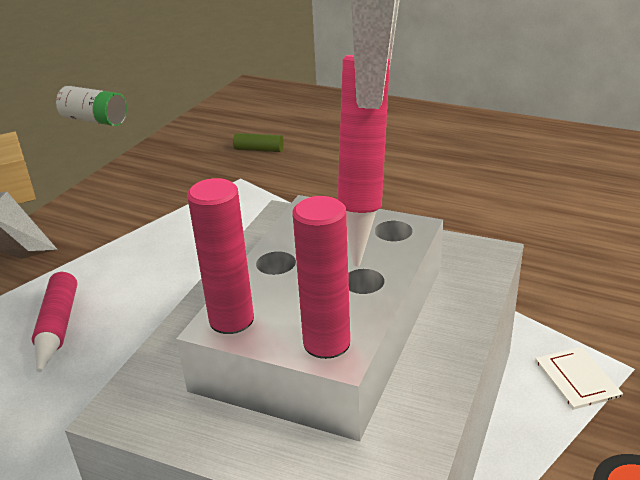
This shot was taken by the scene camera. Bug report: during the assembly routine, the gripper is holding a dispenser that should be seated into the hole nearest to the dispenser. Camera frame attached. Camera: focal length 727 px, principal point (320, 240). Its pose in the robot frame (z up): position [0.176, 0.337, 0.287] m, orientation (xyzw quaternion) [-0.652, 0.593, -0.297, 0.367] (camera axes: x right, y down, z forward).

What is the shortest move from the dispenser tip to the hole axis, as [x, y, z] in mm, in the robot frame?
[0.0, -2.3, 0.0]

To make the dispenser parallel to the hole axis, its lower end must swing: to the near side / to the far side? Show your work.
If it were straight, the dispenser would be seen about 54° from end-on
It's seen about 71° from end-on
Its top leans 71 - 54 = 17° to the far side, so its lower end points to the near side
Final answer: Far side

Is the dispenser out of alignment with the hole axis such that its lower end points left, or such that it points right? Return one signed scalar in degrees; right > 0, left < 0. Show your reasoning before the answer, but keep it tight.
Lower end at (356, 265)
50 mm back along its center line: (363, 118)
If it were straight, that would be at (353, 131)
The difference has a component of 10.7 px right
At about 3.2 px/mm, that's 10.7 / 3.2 = 3.3 mm
Its top leans asin(3.3 / 50) = 4° that way, so its lower end points left
Final answer: -4

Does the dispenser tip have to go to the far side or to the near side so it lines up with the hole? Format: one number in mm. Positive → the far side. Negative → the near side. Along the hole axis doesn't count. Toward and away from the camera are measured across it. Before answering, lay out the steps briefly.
Lower end at (356, 265), hole at (363, 281)
Gap along the axis ≈ 6.8 mm
Pushed straight in, it lands at (357, 280)
Its miss has a component of 0.3 px to the far side
Scale that way ≈ 1.73 px/mm
Offset = 0.3 / 1.73 = 0.2 mm
Final answer: -0.2

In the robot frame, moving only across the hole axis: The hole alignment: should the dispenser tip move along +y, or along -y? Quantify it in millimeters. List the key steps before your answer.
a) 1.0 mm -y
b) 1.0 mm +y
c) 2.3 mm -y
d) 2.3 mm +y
Move right ≈ 2.3 mm, along [0.09, -1.00, 0.00]
Move to the far side ≈ -0.2 mm, along [1.00, 0.09, 0.00]
y: 2.3 × -1.0 + -0.2 × 0.09 = -2.3 mm
Final answer: c

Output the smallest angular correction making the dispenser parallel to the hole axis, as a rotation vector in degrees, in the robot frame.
[-2, -17, 0]
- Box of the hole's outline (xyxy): [342, 268, 384, 293]
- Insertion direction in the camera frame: [0.05, 0.83, 0.55]
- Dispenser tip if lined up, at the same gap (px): (363, 265)
